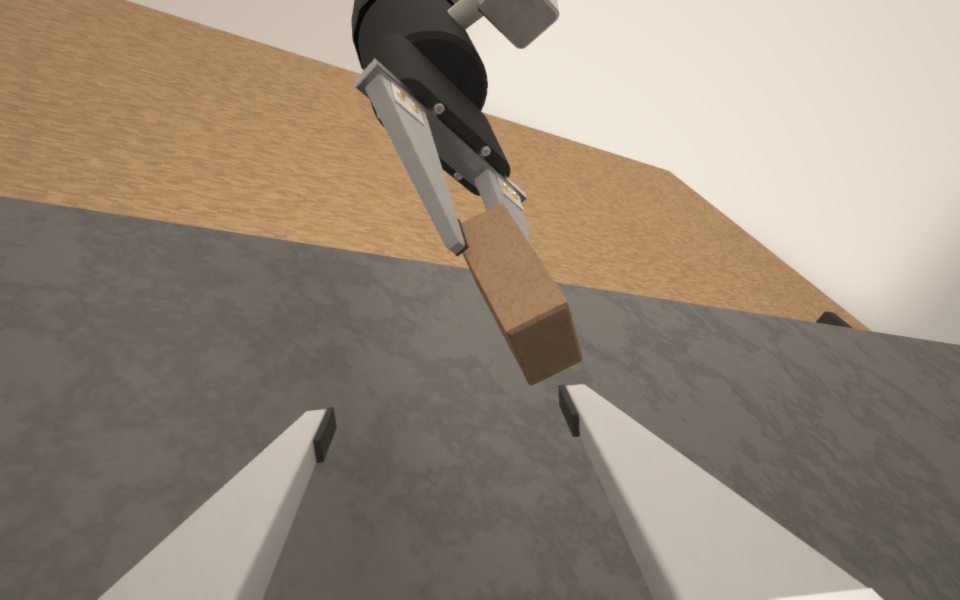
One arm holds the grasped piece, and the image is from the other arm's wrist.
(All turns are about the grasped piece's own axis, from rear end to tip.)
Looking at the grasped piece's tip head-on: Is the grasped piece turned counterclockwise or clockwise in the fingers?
clockwise
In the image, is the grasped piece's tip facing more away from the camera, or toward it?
toward
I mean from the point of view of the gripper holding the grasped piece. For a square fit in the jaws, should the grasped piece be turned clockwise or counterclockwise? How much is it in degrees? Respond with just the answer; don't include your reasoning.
clockwise, 24 deg
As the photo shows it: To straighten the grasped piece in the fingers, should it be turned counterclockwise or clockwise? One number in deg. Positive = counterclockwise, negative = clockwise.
24
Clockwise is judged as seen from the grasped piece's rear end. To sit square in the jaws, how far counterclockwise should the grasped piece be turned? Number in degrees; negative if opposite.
-24
